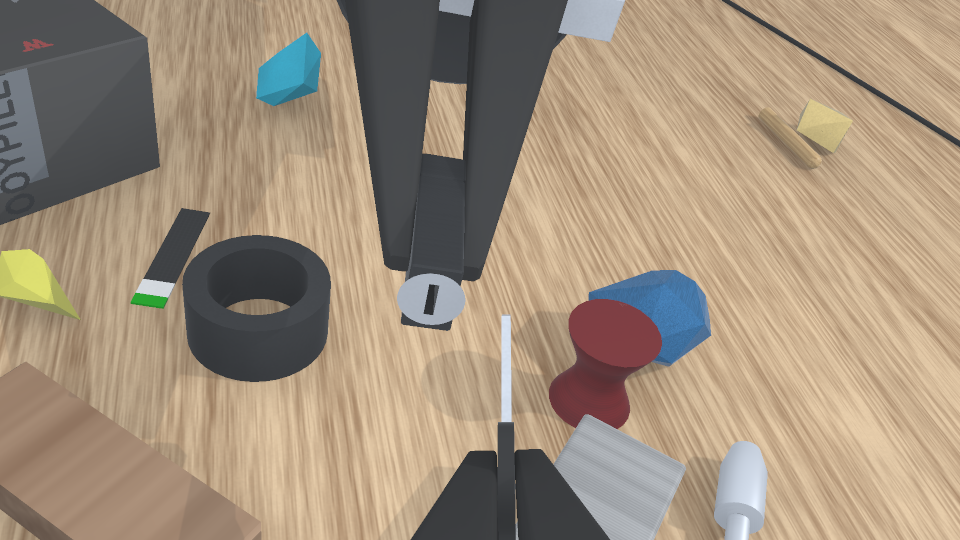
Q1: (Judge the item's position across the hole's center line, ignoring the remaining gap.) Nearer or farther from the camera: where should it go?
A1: nearer
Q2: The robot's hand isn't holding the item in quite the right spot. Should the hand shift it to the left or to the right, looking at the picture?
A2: It should shift it to the left.
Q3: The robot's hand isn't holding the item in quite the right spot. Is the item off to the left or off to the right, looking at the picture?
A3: It's off to the right.
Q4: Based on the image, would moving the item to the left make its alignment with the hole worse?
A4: No
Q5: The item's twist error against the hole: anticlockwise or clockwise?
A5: The twist error is anticlockwise.
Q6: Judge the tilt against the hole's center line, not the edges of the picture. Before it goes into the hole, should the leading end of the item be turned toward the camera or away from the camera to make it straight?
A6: away
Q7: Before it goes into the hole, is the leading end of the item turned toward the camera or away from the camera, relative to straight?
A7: toward
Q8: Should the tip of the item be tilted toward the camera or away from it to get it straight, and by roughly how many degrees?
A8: Away from the camera, 4.5°
